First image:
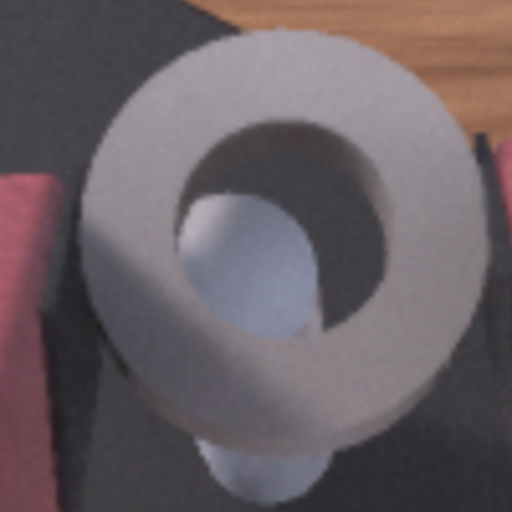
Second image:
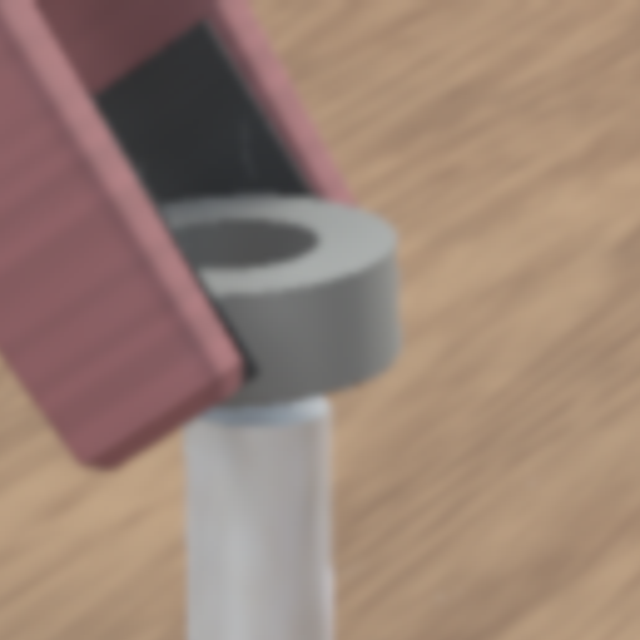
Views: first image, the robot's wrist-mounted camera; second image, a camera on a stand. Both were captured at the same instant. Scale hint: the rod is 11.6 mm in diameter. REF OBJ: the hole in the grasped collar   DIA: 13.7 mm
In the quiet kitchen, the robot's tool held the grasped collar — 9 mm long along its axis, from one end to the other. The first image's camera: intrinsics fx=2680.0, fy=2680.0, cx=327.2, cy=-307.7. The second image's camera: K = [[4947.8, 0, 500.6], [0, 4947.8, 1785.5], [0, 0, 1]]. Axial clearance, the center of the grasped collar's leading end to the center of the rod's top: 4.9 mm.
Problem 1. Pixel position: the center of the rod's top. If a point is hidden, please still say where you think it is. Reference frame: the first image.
(230, 278)
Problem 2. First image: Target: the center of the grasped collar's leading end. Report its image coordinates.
(282, 257)
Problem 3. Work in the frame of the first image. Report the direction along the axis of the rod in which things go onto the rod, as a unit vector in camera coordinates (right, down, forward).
[0.02, 0.42, 0.91]
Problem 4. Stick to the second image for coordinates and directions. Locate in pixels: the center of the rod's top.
(256, 406)
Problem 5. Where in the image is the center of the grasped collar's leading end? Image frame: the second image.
(239, 357)
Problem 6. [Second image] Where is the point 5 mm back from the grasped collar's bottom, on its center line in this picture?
(235, 294)
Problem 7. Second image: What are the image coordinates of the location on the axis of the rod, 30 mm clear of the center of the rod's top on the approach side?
(249, 15)
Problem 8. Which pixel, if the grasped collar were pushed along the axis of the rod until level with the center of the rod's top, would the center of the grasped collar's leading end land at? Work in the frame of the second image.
(241, 419)
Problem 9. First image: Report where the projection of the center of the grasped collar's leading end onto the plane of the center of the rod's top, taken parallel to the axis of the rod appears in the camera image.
(285, 274)
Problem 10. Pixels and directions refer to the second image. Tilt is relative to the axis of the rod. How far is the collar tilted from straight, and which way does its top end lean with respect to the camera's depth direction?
2.3 degrees, top end toward the camera
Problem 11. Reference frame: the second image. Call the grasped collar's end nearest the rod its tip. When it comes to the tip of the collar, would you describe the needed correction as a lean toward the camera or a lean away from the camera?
Toward
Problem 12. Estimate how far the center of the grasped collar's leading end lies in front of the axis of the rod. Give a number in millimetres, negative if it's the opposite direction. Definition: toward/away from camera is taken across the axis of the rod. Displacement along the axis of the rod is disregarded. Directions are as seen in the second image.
+3.5
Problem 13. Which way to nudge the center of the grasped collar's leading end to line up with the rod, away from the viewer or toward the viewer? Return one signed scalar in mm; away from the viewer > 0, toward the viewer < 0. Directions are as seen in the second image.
+3.5
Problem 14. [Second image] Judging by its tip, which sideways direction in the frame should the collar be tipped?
Left
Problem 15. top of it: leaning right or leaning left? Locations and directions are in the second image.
left
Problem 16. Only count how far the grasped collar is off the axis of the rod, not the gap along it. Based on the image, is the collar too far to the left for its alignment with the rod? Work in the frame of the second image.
Yes
